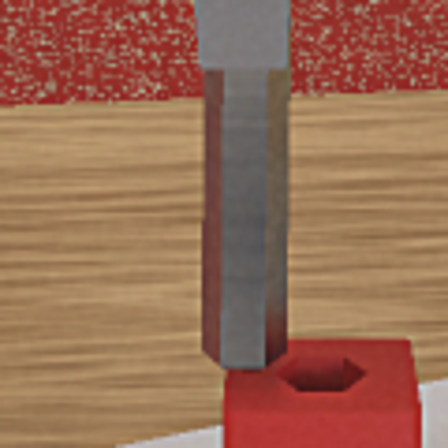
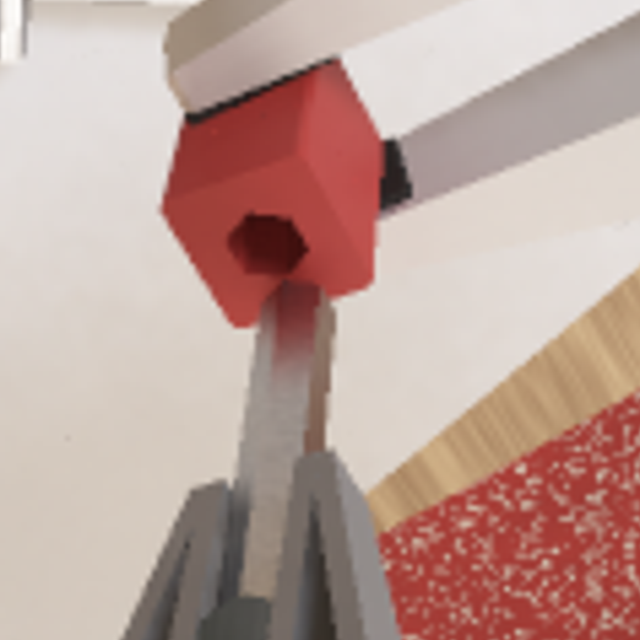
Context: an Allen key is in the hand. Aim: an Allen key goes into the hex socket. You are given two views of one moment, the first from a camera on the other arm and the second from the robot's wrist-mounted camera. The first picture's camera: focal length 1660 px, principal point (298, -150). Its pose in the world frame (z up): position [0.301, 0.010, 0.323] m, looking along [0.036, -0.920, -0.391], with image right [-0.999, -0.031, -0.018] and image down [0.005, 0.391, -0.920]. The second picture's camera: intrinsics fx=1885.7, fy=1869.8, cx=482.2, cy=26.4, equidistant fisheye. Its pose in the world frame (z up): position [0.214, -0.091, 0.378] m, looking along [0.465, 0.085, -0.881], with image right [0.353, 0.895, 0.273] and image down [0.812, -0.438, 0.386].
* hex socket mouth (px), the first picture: (320, 373)
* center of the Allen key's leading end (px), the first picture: (244, 356)
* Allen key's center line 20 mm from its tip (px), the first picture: (246, 126)
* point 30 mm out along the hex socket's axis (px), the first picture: (322, 26)
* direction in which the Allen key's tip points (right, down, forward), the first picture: [-0.01, 0.99, 0.12]
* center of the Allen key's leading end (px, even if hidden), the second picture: (299, 305)
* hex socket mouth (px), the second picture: (267, 245)
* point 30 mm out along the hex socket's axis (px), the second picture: (233, 461)
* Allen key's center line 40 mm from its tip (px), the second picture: (262, 610)
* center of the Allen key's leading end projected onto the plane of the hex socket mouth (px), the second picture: (300, 295)
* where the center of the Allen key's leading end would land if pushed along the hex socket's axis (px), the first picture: (244, 374)

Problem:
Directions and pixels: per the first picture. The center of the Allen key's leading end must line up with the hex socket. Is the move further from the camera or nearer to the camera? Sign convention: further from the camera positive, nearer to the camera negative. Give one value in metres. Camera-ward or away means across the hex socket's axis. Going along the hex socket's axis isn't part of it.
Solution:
0.000

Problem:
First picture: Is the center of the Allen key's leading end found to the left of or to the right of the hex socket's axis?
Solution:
left

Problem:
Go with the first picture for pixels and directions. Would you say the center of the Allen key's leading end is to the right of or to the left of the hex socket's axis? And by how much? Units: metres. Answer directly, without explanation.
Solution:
left, 0.007 m

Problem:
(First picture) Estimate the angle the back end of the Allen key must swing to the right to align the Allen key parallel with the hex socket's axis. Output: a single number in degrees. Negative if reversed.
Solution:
-1
